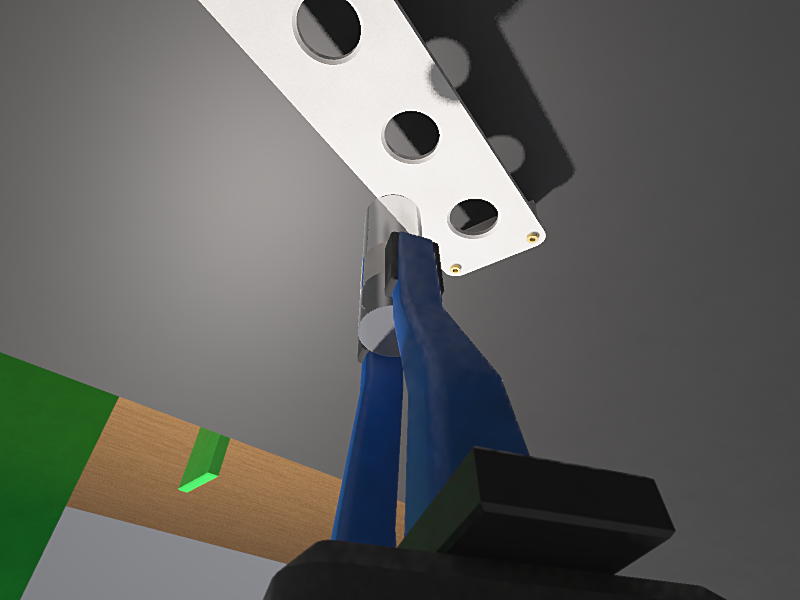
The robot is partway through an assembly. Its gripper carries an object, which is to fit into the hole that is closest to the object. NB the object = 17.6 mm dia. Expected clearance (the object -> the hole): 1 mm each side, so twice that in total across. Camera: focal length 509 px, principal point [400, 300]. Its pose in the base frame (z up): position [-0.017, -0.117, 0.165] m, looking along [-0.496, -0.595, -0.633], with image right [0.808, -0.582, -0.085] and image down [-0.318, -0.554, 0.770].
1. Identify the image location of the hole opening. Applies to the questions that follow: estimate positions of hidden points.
[411, 138]
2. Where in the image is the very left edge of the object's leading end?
[368, 214]
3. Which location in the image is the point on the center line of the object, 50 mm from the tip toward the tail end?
[394, 328]
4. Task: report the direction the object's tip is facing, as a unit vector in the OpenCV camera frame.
[-0.02, -0.66, 0.75]
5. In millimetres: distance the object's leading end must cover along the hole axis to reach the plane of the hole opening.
35.9 mm
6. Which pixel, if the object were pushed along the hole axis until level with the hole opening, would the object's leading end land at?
[402, 150]
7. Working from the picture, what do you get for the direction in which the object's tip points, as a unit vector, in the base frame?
[-0.17, -0.07, -0.98]
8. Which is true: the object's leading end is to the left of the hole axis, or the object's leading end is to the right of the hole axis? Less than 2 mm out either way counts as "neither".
Left
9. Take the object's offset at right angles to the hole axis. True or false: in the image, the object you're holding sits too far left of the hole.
True
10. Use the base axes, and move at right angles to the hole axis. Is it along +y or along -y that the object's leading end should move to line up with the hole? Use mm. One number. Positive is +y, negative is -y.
2.5
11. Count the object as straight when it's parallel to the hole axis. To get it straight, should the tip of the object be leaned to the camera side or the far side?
Lean it 9.6° to the camera side.
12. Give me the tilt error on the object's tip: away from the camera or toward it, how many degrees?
Away from the camera, 9.6°
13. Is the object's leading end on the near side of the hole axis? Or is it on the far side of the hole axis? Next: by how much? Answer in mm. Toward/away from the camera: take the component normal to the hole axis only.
Far side, 5.7 mm
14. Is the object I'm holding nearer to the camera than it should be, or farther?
It's farther than it should be.
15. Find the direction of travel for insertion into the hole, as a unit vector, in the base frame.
[0.00, 0.00, -1.00]
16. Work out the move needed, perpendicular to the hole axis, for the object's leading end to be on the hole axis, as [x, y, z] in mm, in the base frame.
[5.9, 2.5, 0.0]
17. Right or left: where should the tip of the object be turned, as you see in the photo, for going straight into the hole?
right
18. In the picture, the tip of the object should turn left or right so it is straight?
right
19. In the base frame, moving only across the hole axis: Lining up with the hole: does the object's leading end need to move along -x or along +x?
+x
